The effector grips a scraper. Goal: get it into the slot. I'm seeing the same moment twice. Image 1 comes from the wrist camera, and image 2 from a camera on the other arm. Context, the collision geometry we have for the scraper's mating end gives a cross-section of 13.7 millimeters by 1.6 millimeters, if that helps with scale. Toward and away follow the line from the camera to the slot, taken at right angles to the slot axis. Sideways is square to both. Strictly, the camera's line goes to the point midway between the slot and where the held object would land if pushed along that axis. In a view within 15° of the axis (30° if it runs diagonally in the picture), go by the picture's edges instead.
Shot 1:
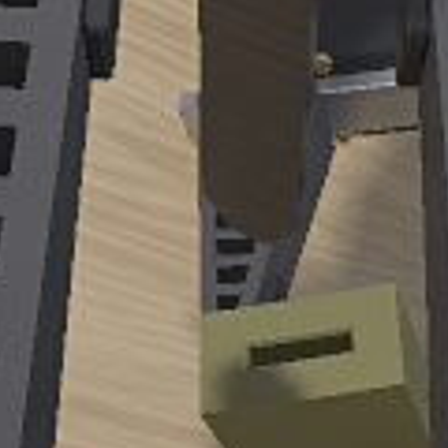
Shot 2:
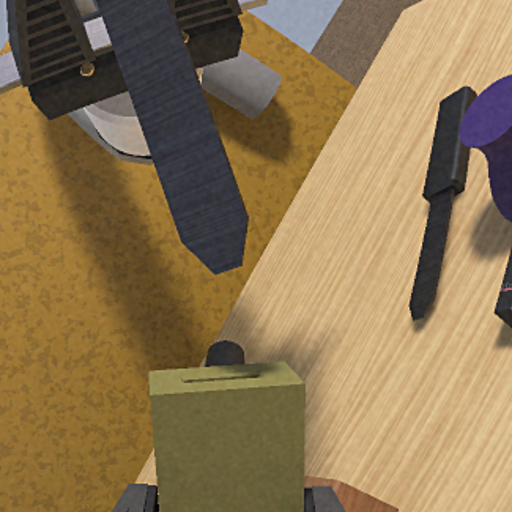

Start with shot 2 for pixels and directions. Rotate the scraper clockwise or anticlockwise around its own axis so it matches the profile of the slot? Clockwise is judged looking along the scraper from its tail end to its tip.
anticlockwise
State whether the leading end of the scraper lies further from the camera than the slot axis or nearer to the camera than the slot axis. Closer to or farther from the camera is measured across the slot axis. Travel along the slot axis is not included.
nearer
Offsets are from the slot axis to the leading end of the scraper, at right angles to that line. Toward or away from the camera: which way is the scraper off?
Toward the camera
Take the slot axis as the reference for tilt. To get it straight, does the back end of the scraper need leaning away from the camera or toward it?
Toward the camera
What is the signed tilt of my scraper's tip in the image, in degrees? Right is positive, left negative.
17°
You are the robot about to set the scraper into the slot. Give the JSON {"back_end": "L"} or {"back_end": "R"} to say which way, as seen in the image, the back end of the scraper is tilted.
{"back_end": "L"}
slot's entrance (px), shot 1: (298, 348)
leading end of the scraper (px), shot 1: (250, 234)
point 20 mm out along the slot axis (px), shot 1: (263, 282)
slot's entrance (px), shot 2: (222, 376)
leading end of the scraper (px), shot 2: (228, 270)
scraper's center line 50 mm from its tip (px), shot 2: (143, 30)
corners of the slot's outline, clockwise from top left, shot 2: (183, 377), (258, 372), (262, 376), (184, 382)
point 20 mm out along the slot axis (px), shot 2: (218, 278)
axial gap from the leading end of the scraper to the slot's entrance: 22.2 mm
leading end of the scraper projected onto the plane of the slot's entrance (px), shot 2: (232, 385)
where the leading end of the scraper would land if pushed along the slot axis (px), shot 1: (289, 311)
